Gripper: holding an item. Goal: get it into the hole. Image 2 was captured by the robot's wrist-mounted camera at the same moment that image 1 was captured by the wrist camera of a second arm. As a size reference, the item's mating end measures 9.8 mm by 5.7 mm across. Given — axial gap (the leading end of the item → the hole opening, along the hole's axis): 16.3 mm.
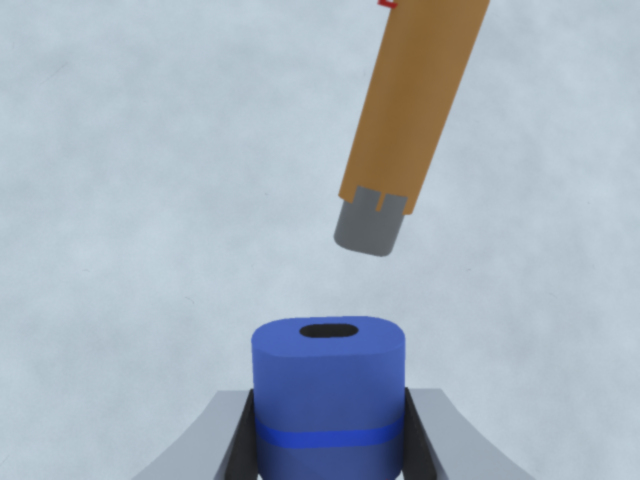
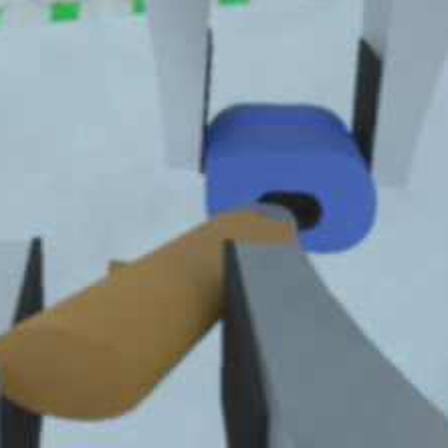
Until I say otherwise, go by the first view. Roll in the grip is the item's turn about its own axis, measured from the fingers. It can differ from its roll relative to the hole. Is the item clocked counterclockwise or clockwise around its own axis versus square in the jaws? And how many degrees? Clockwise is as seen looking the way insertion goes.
Clockwise, 3 degrees
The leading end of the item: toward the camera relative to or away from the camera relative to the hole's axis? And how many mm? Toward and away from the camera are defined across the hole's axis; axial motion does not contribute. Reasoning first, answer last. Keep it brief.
The first view: tip at [361, 245], hole at [328, 330]
The second view: tip at [262, 224], hole at [288, 210]
Let g be the gap along the axis, d the offset away from the first view's camera, and s the offset to the right in the first view
s ≈ 5.7 mm
In the first view it looks 13.3 mm out along the axis: 0.93 g + 0.38 d - 0.01 s = 13.3
In the second view it looks 1.1 mm out along the axis: 0.41 g + 0.87 d - 0.29 s = 1.1
Solving: g = 16.2 mm, d = -4.5 mm
So: Toward, 4.5 mm
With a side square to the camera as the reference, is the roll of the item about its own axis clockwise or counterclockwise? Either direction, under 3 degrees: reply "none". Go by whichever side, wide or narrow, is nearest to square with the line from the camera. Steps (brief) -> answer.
Across its tip, its midline runs from [334, 239] to [389, 251]
Square to the camera, that would run from [334, 236] to [389, 254]
So it's rolled about 13° counterclockwise
So: Counterclockwise
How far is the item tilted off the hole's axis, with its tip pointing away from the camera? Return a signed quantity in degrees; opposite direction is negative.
+15
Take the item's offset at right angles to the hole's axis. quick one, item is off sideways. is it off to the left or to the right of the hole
to the right
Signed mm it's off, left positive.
-5.7 mm
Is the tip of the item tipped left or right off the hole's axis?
Left
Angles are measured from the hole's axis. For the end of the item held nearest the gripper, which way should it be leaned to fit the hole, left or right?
left
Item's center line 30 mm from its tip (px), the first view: [425, 49]
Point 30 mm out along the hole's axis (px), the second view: [310, 310]
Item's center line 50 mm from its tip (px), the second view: [160, 299]
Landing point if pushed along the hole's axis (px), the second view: [255, 179]
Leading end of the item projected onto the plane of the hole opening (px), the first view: [362, 340]
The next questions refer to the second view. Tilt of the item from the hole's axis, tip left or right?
Right
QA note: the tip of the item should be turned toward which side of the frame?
Left
